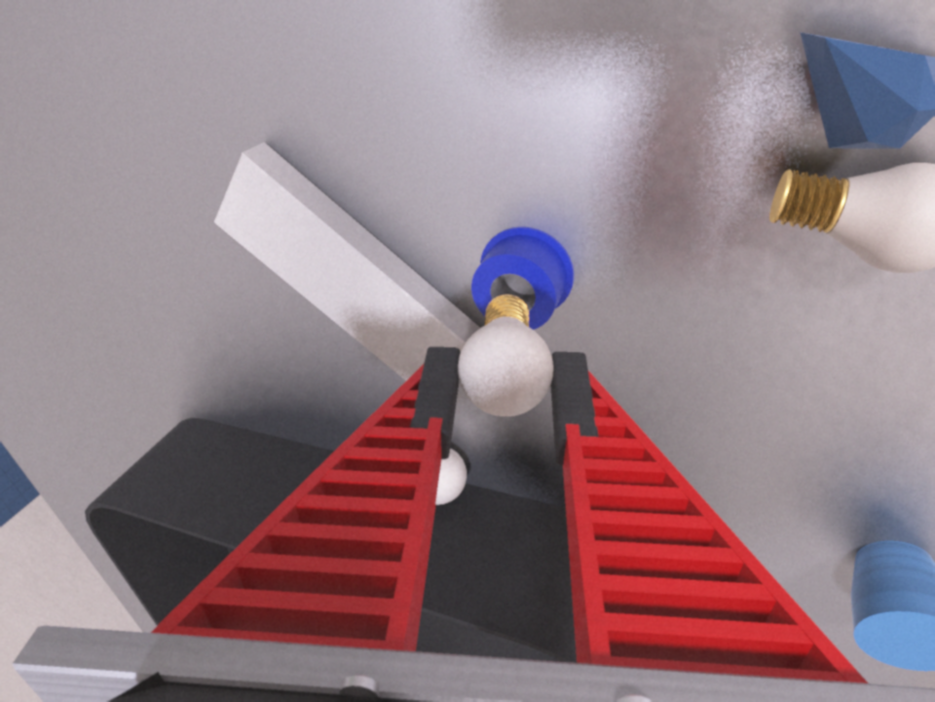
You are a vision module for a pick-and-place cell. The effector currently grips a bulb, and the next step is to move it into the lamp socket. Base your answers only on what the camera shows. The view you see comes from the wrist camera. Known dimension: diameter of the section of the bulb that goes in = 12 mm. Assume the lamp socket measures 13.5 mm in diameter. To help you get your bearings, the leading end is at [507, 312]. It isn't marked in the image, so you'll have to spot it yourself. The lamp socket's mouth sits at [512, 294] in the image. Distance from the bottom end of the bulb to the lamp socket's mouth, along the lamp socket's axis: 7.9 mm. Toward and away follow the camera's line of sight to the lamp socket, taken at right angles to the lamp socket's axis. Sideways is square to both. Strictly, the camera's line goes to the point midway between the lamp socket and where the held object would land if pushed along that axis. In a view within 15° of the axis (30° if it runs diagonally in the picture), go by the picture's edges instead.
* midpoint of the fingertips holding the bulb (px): [505, 362]
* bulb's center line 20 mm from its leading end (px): [505, 354]
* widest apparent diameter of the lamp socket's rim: 47 px
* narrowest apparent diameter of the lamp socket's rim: 39 px
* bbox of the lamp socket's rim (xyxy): [490, 273, 535, 314]
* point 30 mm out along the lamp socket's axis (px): [476, 354]
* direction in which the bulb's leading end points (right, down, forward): [0.07, -0.58, 0.81]
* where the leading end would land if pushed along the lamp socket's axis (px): [515, 297]
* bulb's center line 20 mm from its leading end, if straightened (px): [483, 353]
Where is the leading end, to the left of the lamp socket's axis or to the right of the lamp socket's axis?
right
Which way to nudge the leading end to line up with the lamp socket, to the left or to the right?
left
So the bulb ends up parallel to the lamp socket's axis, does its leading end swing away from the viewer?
no
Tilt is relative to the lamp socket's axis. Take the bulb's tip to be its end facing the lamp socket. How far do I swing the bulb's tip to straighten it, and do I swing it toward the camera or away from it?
8°, toward the camera
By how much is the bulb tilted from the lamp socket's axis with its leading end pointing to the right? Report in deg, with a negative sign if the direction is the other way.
-14
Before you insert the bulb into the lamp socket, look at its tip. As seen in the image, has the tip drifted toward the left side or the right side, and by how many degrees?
The left side, 14 degrees
